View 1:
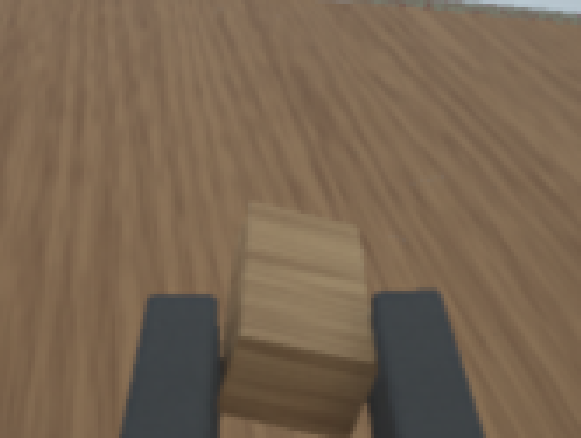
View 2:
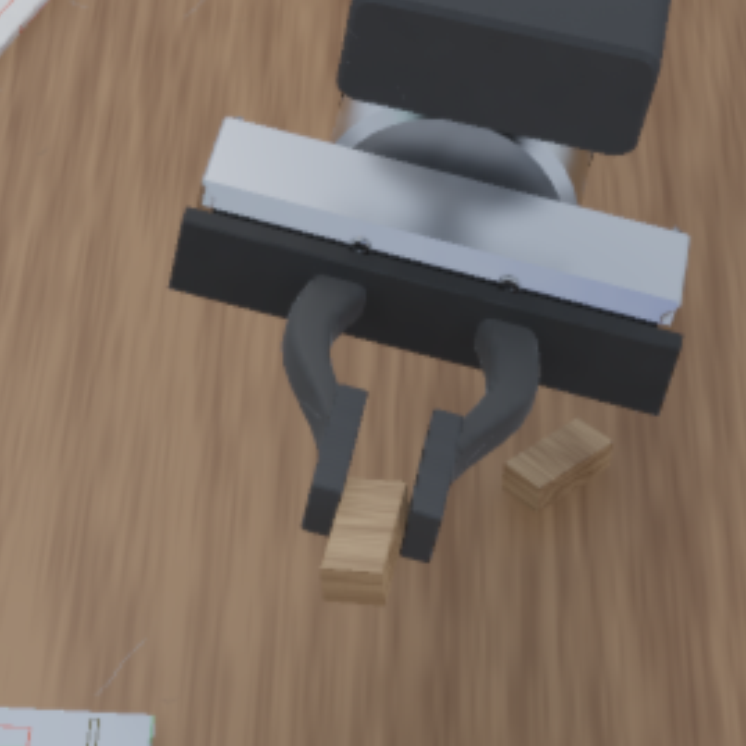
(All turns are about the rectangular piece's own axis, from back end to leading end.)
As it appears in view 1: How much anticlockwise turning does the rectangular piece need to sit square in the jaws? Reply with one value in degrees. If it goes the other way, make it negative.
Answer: 15

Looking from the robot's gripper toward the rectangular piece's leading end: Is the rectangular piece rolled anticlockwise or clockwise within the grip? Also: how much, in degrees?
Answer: 15 degrees clockwise

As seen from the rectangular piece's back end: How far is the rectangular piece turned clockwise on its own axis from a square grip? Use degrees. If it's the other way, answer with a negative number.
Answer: 15

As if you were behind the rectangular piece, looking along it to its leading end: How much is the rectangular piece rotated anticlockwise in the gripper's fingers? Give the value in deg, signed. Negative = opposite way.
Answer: -15
